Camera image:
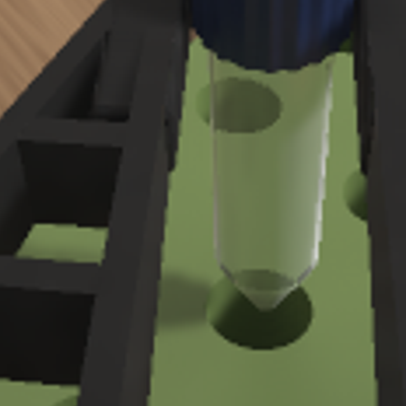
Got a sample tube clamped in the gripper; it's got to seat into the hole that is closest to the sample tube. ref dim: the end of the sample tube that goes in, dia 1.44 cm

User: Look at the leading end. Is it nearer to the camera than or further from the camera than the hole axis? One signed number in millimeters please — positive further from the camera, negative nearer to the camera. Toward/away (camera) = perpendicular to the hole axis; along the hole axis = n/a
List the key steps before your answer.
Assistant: Leading end at (265, 300), hole at (259, 308)
Gap along the axis ≈ 1.4 mm
Pushed straight in, it lands at (264, 306)
Its miss has a component of 3.1 px further from the camera
Scale that way ≈ 5.09 px/mm
Offset = 3.1 / 5.09 = 0.6 mm
Final answer: 0.6

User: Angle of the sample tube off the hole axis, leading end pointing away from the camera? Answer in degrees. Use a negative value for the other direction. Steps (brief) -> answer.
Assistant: Leading end at (265, 300)
50 mm back along its center line: (271, 55)
If it were straight, that would be at (299, 32)
The difference has a component of 24.2 px nearer to the camera
At about 5.09 px/mm, that's 24.2 / 5.09 = 4.8 mm
Its tail end leans asin(4.8 / 50) = 6° that way, so its leading end points further from the camera
Final answer: 6

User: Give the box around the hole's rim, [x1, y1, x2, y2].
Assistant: [205, 269, 312, 349]

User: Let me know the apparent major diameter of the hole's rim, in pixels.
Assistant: 108 px

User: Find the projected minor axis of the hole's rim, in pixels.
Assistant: 80 px

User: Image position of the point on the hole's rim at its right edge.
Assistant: (312, 314)

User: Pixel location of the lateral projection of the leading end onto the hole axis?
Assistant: (259, 302)

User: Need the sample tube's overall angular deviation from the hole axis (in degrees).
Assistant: 6°
